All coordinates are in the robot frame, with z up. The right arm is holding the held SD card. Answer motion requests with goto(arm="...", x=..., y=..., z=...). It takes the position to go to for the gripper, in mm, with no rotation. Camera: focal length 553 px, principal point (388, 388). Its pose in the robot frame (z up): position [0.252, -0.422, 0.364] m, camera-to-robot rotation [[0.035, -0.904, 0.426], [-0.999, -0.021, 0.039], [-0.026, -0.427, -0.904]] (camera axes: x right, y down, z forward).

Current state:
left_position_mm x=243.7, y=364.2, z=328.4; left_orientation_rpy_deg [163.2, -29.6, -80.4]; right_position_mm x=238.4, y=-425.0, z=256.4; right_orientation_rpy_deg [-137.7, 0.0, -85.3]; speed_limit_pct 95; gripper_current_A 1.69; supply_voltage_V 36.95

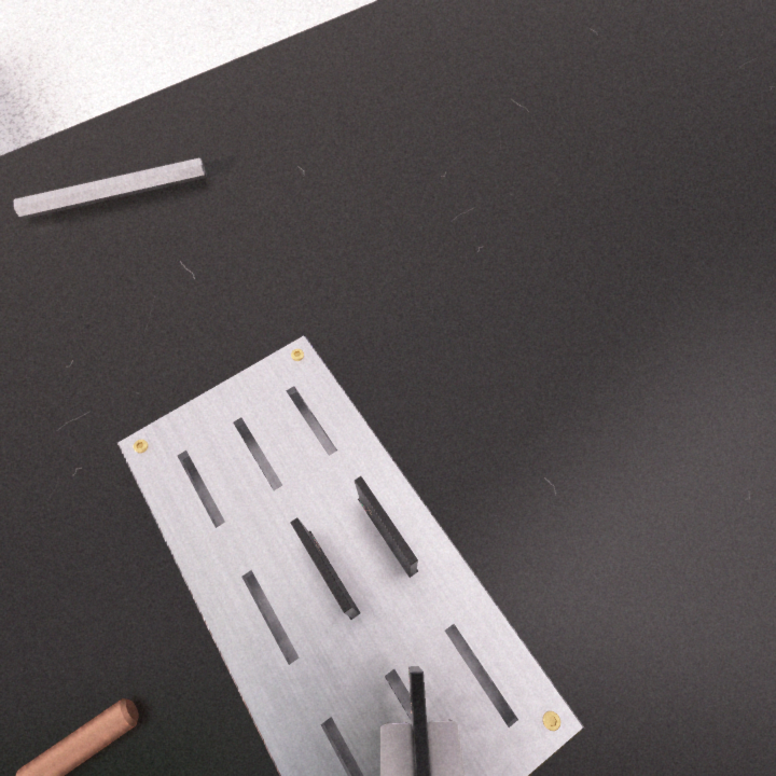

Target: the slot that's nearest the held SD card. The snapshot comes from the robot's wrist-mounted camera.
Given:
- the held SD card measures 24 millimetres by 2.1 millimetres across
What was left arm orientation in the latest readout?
[163.2, -29.6, -80.4]
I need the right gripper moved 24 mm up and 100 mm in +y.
goto(arm="right", x=238.4, y=-325.0, z=280.4)
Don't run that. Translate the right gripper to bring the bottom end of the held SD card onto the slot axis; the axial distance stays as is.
goto(arm="right", x=238.2, y=-426.0, z=256.4)
